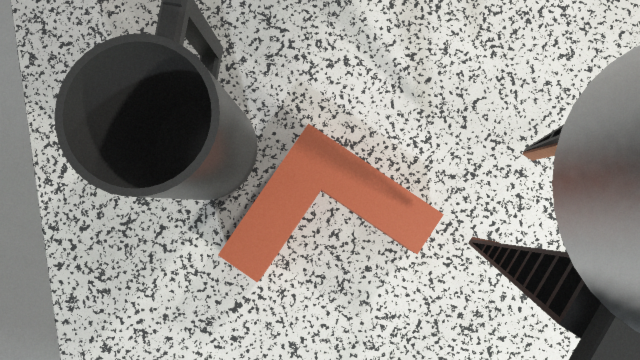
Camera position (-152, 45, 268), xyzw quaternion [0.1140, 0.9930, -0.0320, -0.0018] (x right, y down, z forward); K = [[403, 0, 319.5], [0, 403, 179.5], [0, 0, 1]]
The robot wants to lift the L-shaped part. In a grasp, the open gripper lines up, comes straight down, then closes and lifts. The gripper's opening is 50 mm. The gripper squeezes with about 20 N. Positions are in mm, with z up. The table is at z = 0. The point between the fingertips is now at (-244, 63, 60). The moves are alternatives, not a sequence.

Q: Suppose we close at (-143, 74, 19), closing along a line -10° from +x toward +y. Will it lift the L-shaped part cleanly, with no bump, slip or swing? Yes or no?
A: No

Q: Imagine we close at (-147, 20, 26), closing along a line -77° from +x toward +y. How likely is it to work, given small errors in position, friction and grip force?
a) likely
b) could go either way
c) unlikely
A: b

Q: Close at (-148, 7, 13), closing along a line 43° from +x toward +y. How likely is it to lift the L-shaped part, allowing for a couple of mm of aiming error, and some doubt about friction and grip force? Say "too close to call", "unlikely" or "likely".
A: unlikely

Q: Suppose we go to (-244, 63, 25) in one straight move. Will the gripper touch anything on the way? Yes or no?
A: No

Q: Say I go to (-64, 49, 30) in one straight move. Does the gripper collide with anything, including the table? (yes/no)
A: yes

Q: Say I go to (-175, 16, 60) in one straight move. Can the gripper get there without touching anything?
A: Yes.

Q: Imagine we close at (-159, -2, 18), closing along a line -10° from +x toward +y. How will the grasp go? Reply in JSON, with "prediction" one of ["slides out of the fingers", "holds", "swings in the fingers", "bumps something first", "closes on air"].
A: {"prediction": "bumps something first"}
